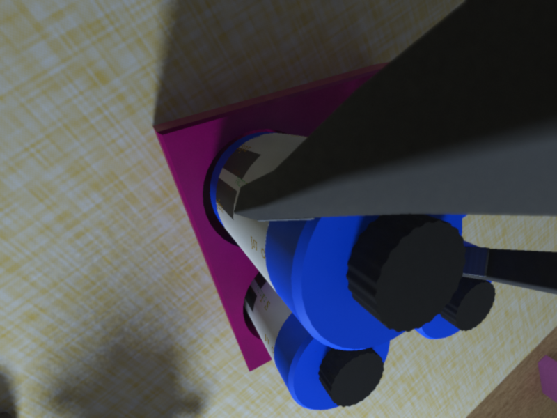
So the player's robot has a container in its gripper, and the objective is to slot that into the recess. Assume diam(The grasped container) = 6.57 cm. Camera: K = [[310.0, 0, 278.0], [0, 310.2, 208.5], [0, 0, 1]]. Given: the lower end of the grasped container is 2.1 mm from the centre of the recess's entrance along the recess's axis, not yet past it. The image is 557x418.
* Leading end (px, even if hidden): [264, 187]
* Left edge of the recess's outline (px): [202, 199]
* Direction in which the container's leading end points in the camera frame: [-0.41, -0.27, 0.87]
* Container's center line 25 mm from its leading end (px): [281, 197]

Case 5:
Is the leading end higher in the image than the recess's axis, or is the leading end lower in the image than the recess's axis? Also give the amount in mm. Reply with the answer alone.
3.6 mm higher

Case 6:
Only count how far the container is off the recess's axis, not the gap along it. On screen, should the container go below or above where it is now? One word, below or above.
below
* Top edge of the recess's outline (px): [264, 129]
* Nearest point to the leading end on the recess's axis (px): [266, 193]

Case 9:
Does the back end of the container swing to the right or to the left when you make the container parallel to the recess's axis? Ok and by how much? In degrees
0.9° left

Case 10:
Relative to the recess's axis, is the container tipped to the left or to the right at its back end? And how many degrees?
0.9° right
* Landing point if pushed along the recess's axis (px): [262, 187]

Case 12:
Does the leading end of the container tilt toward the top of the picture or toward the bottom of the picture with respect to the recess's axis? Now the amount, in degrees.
1.5° down
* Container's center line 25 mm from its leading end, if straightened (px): [280, 199]
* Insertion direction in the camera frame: [-0.39, -0.29, 0.87]
